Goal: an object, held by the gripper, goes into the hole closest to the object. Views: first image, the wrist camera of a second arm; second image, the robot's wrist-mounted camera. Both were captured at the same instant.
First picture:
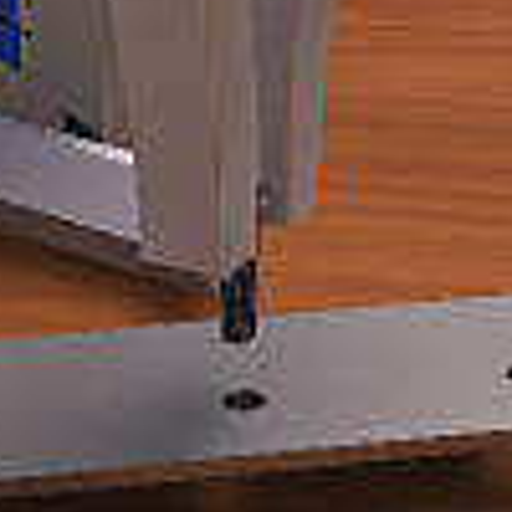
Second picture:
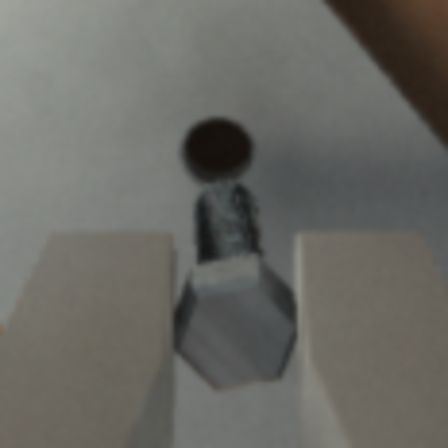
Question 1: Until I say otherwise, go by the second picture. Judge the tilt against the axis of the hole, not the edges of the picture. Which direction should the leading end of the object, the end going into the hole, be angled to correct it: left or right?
right

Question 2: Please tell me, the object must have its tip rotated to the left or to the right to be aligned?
To the right.

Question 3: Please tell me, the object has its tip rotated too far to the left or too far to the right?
Too far to the left.

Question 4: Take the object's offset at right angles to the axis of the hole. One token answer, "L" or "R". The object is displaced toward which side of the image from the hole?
R
